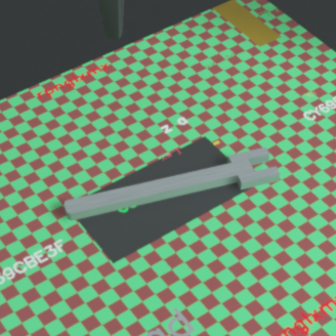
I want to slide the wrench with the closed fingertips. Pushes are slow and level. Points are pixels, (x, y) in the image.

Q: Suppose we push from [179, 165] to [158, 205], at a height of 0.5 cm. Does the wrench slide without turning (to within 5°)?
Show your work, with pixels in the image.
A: In the image, it goes mostly down.
The center of mass is at [181, 184].
The push's line passes left of the center of mass.
Pushing down, left of the center of mass, turns it counterclockwise.
Answer: No.
